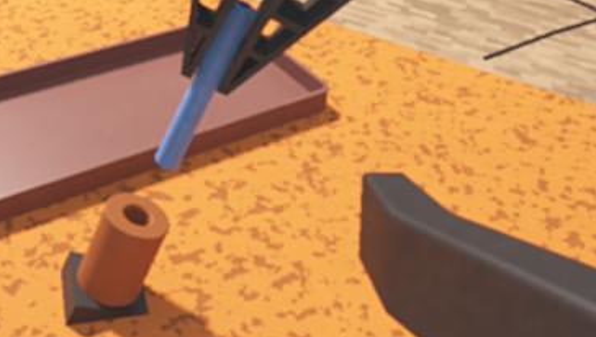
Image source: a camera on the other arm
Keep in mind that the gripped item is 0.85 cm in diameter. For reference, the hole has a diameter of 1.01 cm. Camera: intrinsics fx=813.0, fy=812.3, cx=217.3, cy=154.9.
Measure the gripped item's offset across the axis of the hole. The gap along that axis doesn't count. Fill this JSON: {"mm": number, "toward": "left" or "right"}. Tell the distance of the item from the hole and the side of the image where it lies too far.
{"mm": 1.5, "toward": "right"}
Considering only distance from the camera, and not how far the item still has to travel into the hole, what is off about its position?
It is too far from the camera
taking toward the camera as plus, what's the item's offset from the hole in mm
-8.7 mm
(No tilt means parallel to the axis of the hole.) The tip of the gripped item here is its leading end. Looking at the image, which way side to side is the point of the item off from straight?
Left
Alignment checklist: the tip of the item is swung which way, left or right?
left
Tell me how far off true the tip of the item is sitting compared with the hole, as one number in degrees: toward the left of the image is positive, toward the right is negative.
2°
